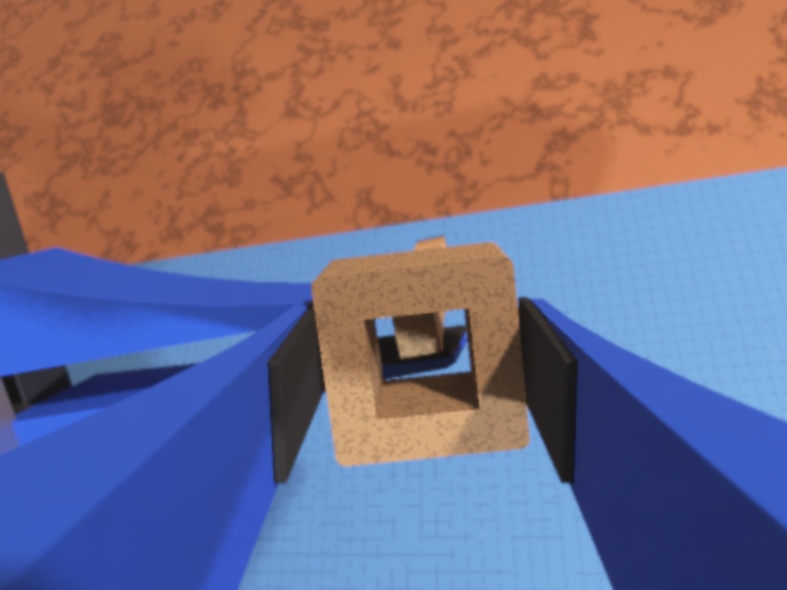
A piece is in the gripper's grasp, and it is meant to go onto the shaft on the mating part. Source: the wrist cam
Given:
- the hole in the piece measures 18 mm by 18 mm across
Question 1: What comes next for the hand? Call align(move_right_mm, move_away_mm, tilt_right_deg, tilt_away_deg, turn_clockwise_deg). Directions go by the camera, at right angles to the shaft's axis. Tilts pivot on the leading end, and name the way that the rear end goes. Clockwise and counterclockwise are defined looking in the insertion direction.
align(-0.9, 1.4, -3, 1, -6)

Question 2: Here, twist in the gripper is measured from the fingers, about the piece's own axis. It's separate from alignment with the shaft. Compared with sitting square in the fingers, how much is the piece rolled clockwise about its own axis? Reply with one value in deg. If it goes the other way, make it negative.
-5.9

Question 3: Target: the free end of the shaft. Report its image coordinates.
(416, 335)

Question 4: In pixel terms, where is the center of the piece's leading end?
(421, 333)

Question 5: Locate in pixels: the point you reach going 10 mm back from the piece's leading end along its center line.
(421, 348)

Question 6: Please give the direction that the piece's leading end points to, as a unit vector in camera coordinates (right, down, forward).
[0.03, -0.15, 0.99]

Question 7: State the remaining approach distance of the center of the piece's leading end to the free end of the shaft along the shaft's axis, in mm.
3 mm

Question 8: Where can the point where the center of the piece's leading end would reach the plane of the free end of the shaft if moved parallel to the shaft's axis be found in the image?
(422, 329)
